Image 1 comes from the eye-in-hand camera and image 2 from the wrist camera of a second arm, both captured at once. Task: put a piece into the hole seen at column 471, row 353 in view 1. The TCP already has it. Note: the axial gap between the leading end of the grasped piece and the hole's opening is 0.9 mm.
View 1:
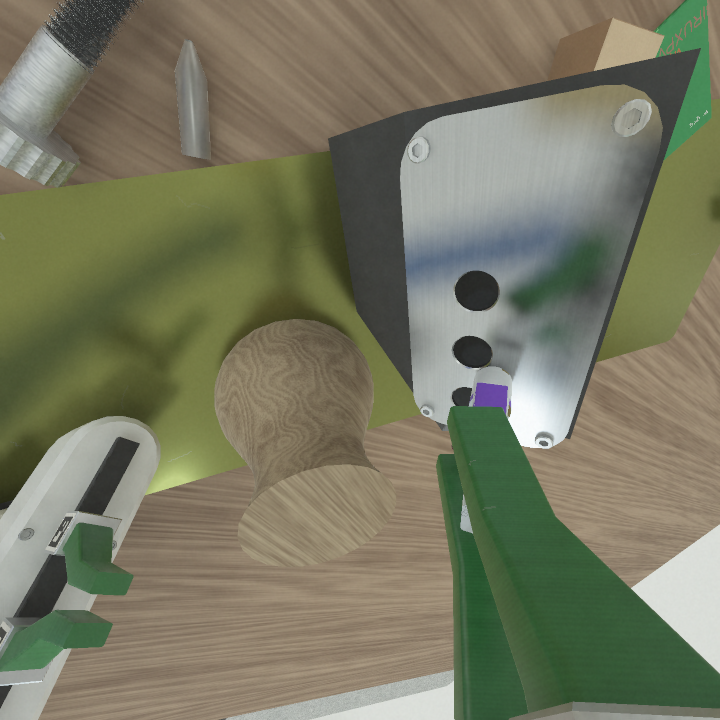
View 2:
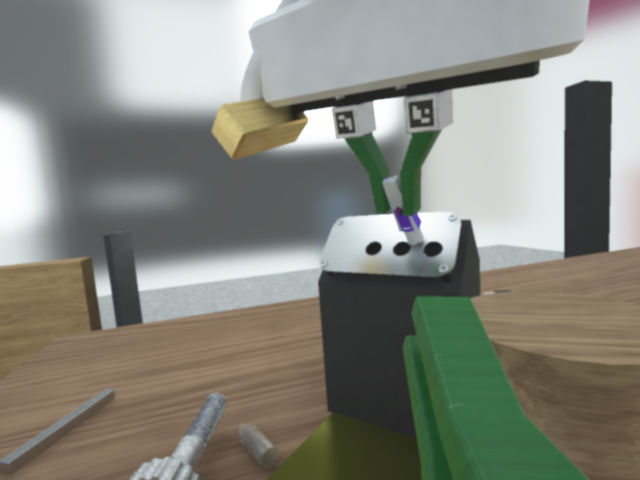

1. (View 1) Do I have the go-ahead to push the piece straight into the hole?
Not yet. Swing the piece's tail end 6 degrees left and 6 degrees away from the camera, pivoting on its tip. Shift the piece 8.7 mm left and 6.6 mm toward the camera. Then push it straight in.
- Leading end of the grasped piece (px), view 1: (492, 380)
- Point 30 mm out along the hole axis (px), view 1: (441, 417)
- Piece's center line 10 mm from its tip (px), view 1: (490, 399)
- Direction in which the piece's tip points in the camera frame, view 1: [0.39, -0.50, 0.77]
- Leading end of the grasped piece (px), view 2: (415, 238)
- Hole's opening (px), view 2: (401, 248)
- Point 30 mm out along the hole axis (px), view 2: (387, 219)
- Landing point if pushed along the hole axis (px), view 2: (416, 239)
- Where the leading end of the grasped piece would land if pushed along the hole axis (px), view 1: (493, 378)
